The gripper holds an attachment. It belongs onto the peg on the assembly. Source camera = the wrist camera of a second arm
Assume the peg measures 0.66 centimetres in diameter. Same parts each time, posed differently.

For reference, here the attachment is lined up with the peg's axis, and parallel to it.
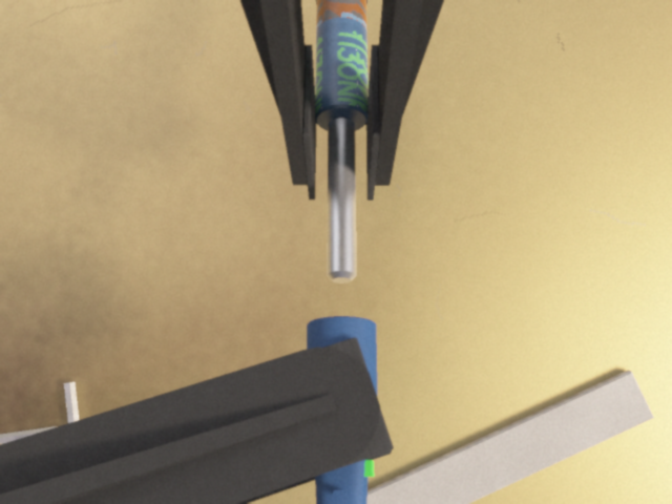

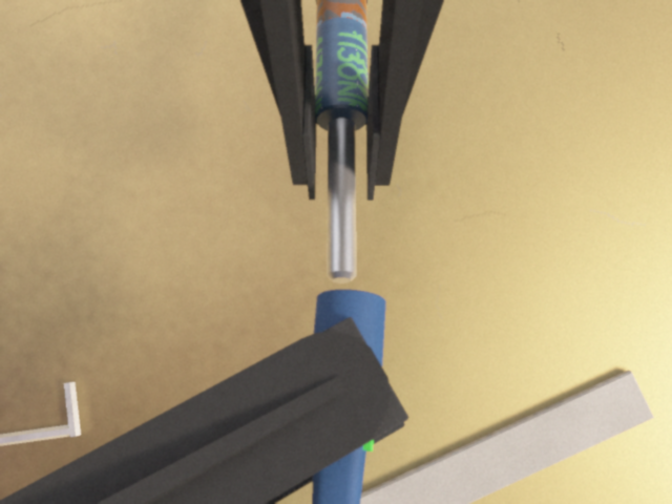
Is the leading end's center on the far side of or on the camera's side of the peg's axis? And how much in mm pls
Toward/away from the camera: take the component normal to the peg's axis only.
Camera's side, 2 mm
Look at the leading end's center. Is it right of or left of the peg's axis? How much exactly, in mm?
Right, 2 mm
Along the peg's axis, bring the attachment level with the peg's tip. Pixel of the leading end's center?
x=351, y=278

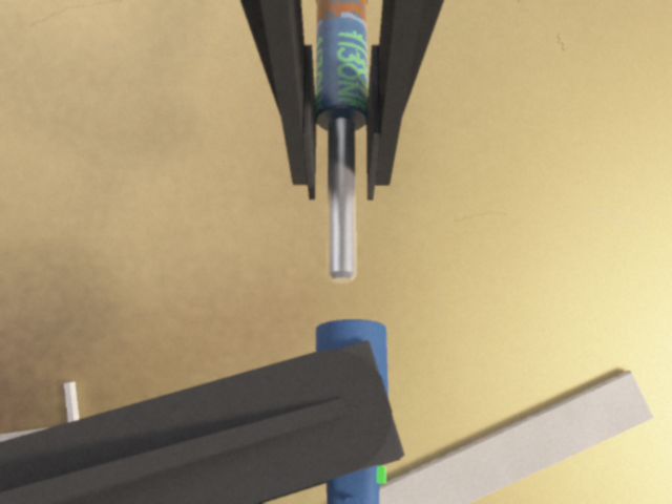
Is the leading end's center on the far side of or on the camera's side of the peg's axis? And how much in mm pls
Camera's side, 2 mm
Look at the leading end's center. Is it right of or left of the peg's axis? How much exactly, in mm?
Right, 2 mm
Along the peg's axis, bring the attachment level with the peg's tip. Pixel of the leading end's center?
x=350, y=277

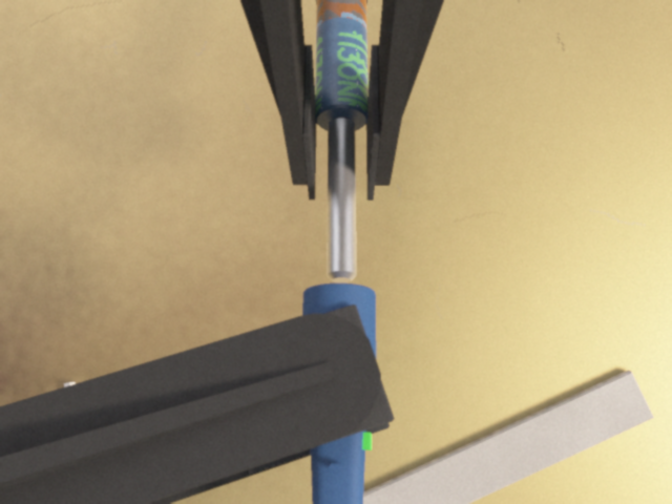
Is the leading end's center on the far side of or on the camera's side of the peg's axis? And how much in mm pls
Camera's side, 8 mm
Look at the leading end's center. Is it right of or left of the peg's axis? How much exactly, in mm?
0 mm
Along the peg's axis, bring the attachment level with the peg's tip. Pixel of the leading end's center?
x=339, y=269

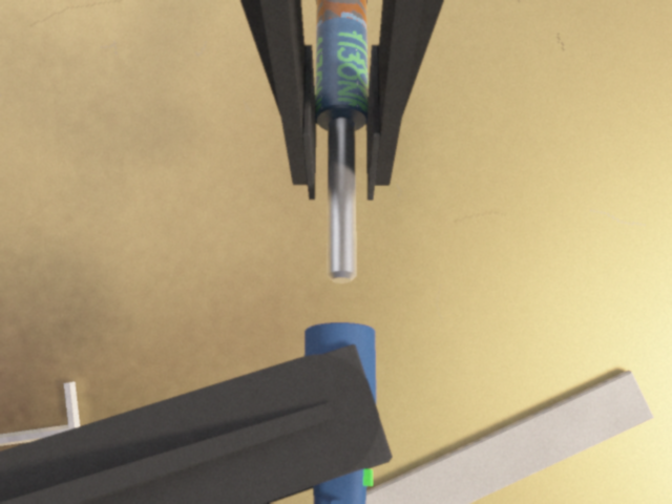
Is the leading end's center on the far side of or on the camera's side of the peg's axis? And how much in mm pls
Camera's side, 2 mm
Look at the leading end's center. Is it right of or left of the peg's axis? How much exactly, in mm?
0 mm
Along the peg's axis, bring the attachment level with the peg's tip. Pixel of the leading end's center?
x=340, y=278

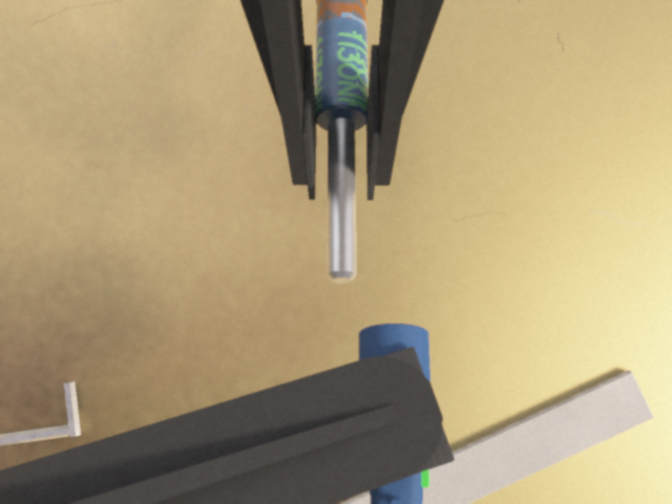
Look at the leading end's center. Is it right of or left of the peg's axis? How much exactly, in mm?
Right, 11 mm
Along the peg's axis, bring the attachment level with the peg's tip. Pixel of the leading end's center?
x=392, y=280

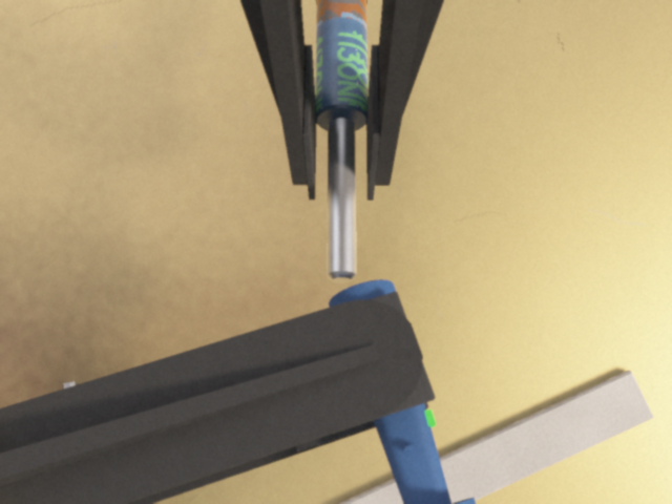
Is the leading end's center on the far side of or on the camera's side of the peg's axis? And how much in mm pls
0 mm
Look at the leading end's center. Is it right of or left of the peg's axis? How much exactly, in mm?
Right, 4 mm
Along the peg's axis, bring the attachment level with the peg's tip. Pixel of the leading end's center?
x=360, y=280

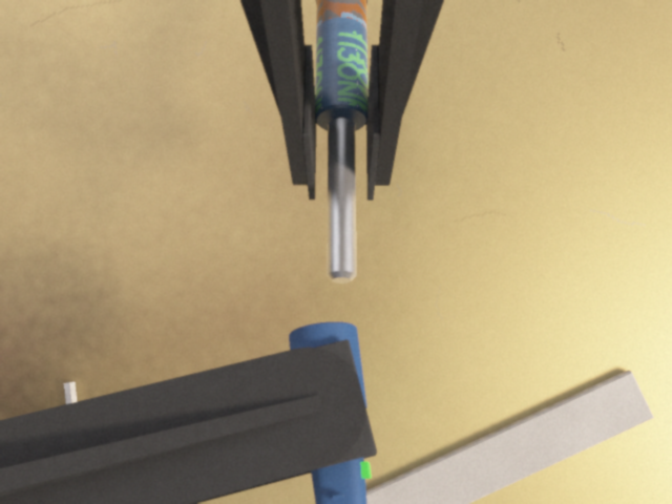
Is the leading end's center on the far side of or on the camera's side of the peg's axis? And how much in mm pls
Far side, 2 mm
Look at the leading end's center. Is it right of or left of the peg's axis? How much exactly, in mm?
Left, 4 mm
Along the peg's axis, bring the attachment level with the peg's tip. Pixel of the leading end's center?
x=323, y=282
